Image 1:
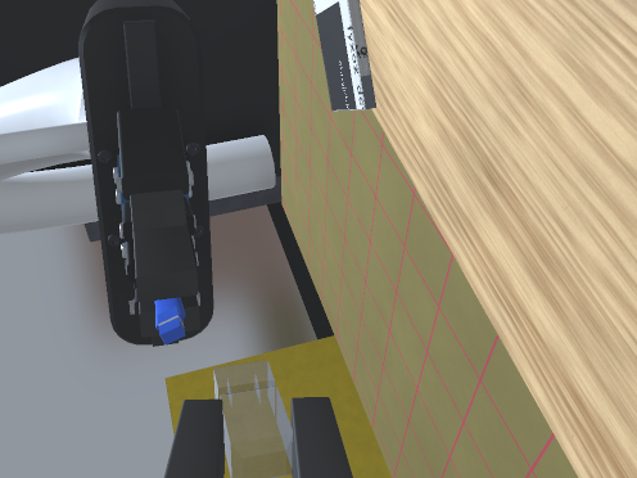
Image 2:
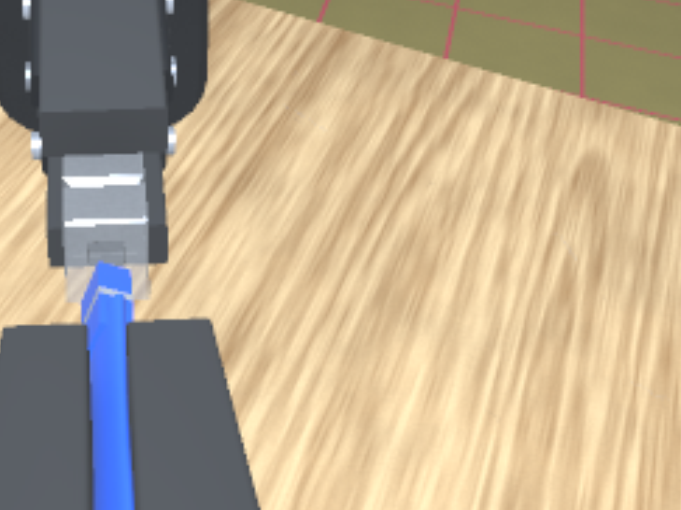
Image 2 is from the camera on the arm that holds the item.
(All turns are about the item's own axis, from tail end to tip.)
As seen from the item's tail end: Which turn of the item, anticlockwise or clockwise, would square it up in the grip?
anticlockwise
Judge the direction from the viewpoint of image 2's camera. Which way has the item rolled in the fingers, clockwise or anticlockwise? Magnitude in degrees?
clockwise, 21 degrees
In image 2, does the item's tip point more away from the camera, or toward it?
away
